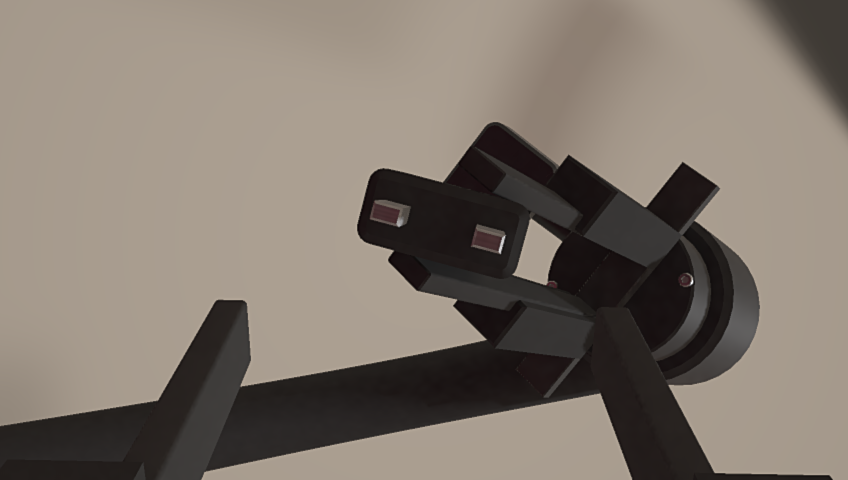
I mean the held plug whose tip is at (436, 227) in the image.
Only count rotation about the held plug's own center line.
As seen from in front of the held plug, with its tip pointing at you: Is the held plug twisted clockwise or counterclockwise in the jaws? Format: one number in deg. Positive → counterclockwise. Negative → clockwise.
22
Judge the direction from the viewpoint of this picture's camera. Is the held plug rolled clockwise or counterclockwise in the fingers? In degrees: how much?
Counterclockwise, 22 degrees
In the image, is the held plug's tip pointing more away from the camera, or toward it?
Toward
